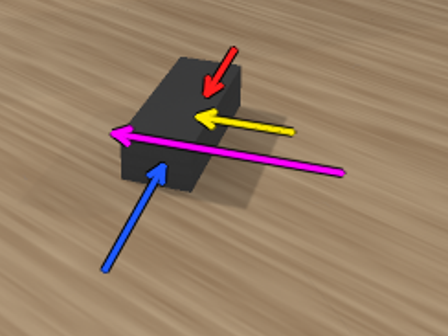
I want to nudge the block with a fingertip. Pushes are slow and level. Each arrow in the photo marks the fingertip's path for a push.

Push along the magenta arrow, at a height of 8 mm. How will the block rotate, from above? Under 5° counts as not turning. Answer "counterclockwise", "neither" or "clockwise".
clockwise
